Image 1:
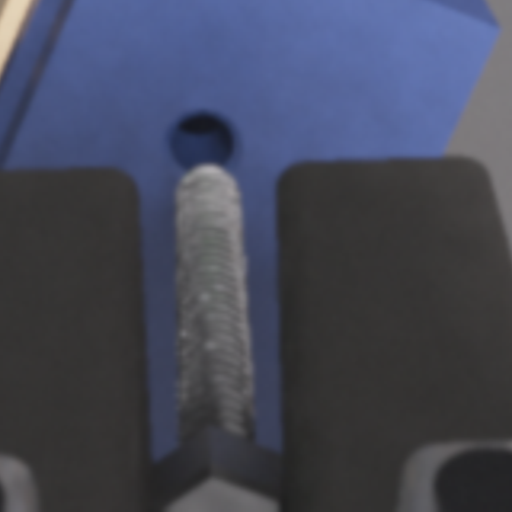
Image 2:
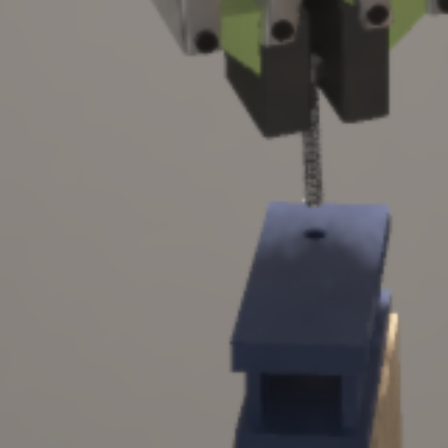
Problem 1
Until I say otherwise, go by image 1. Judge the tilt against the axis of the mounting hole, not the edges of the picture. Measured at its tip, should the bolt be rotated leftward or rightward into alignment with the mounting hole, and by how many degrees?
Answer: Leftward, 2°
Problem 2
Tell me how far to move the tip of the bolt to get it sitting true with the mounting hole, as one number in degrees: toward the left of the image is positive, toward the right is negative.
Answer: 2°
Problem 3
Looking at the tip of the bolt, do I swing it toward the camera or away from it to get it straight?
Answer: Away
